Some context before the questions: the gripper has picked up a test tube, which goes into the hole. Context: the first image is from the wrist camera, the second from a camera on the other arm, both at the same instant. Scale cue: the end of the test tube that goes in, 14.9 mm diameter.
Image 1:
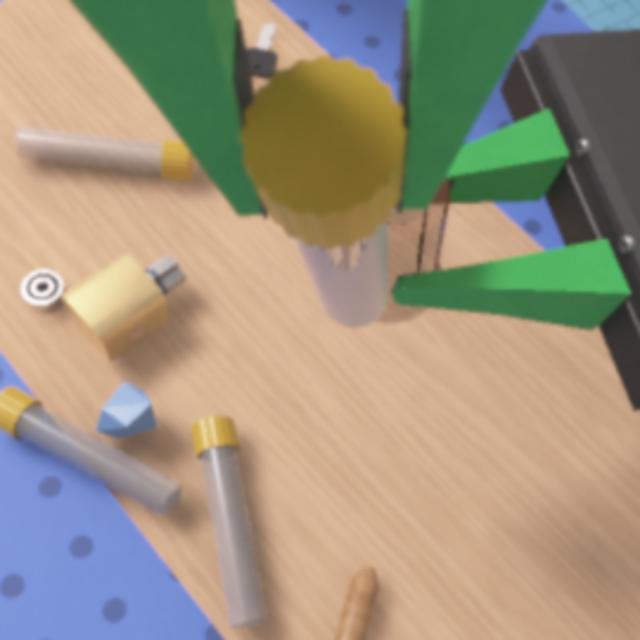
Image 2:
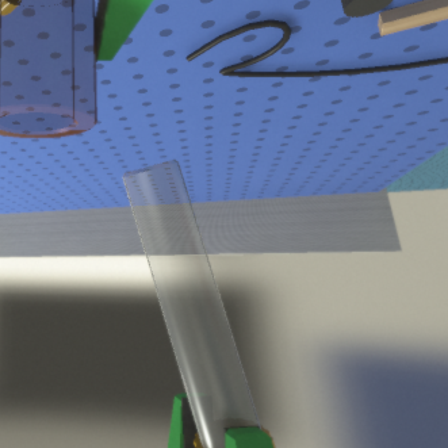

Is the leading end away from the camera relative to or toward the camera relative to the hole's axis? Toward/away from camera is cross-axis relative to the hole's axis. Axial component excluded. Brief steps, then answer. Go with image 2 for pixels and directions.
Image 2: leading end at (149, 166), hole at (35, 124)
Image 1: leading end at (354, 296), hole at (394, 193)
Let g be the gap along the axis, d the offset away from image 2's camera, and s the offset to the right in image 2
s ≈ 27.4 mm
In image 2 it looks 10.8 mm out along the axis: 0.96 g + 0.26 d - 0.04 s = 10.8
In image 1 it looks -7.6 mm across the axis (right is positive): -0.91 d + 0.41 s = -7.6
Solving: g = 6.8 mm, d = 20.7 mm
So: Away

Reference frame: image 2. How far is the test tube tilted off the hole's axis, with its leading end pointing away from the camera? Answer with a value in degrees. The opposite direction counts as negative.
-8

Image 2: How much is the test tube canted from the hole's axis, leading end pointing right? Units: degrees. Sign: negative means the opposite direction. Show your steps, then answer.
Leading end at (149, 166)
50 mm back along its center line: (206, 354)
If it were straight, that would be at (157, 367)
The difference has a component of 54.5 px right
At about 4.2 px/mm, that's 54.5 / 4.2 = 13.0 mm
Its rear end leans asin(13.0 / 50) = 15° that way, so its leading end points left
So: -15
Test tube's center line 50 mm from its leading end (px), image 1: (341, 229)
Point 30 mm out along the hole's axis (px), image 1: (399, 105)
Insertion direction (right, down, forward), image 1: [0.06, 0.35, 0.93]
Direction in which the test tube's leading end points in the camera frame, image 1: [0.10, 0.07, 0.99]
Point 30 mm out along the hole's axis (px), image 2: (34, 258)
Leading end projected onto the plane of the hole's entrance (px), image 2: (148, 141)
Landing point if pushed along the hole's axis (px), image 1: (355, 310)
